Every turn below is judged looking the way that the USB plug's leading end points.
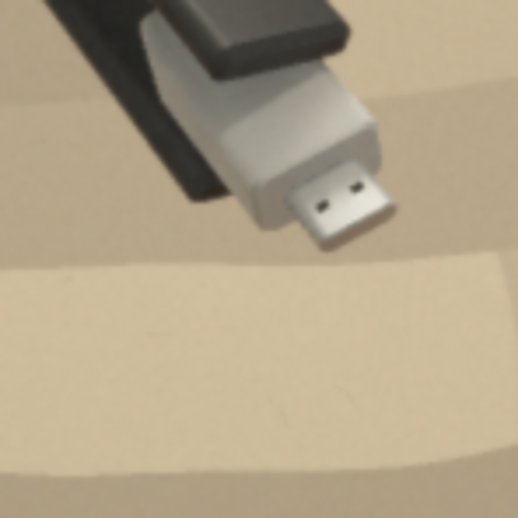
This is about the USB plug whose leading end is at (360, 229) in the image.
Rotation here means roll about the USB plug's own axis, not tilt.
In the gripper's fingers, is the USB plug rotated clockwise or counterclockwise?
clockwise
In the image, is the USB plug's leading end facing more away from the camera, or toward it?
toward
